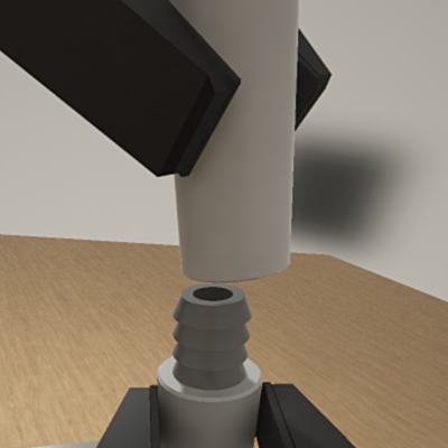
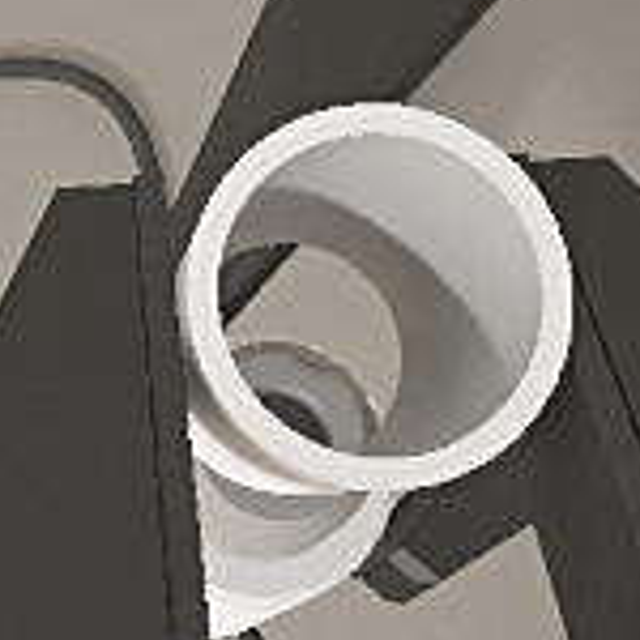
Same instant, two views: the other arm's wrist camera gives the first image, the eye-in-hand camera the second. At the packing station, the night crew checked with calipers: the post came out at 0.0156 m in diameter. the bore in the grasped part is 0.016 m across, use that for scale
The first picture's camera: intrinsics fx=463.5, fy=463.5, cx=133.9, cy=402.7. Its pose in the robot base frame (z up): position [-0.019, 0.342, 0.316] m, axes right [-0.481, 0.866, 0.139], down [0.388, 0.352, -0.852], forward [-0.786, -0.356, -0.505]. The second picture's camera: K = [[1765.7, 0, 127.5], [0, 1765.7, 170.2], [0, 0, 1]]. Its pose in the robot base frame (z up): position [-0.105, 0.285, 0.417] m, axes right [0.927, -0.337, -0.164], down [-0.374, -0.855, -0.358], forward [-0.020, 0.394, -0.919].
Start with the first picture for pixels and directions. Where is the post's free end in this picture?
(212, 293)
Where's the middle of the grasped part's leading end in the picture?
(234, 267)
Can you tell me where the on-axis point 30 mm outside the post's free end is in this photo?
(221, 110)
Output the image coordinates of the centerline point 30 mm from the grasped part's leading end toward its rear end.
(229, 62)
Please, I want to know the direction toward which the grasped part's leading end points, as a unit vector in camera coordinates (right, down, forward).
[0.13, 0.86, 0.49]
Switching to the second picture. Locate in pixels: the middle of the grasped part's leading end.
(287, 356)
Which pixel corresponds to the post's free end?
(280, 436)
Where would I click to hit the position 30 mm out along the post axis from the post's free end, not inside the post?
(327, 362)
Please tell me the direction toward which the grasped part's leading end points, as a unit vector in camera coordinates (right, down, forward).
[-0.03, 0.18, 0.98]
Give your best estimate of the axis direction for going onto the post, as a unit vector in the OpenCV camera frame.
[-0.01, 0.28, 0.96]
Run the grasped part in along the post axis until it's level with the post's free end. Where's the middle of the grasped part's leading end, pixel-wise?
(279, 371)
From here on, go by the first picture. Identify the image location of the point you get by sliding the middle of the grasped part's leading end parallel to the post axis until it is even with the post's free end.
(231, 299)
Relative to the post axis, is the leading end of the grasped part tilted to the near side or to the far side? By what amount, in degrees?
Near side, 3 degrees
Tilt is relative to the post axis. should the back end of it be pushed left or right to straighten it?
right
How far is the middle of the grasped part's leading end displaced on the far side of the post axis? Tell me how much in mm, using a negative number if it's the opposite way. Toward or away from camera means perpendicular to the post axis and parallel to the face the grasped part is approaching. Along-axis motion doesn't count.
-3
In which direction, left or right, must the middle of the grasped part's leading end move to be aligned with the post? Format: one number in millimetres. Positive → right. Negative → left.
-4
